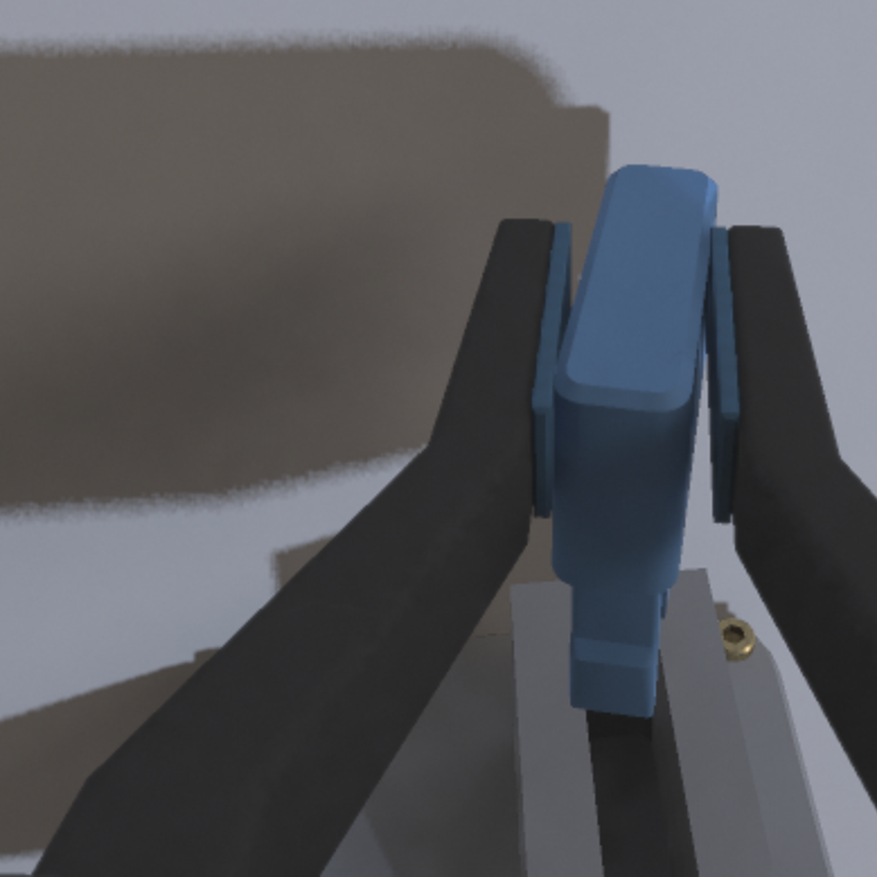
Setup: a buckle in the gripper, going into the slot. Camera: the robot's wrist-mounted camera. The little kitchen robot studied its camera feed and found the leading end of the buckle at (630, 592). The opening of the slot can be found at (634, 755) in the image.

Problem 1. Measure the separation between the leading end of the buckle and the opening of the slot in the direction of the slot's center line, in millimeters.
15.3

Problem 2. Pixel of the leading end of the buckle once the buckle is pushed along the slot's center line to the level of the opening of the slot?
(626, 696)

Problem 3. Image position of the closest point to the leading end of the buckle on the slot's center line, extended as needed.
(638, 650)

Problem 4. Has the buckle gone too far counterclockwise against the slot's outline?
No

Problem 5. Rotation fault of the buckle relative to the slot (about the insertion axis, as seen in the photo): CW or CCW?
CW

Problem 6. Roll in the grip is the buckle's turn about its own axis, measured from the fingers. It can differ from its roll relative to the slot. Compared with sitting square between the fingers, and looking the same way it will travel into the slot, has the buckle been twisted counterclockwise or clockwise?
clockwise

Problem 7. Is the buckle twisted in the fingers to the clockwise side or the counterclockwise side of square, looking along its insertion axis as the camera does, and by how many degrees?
the clockwise side, 6 degrees

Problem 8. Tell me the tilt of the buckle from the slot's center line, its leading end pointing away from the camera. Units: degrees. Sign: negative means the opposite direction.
0

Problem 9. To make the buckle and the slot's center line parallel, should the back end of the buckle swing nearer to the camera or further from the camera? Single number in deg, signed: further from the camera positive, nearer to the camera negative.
0

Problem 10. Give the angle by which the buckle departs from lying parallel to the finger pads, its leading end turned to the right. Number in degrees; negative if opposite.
-1

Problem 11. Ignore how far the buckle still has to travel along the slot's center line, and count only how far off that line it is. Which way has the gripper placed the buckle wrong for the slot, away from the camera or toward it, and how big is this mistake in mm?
Away from the camera, 6.7 mm.
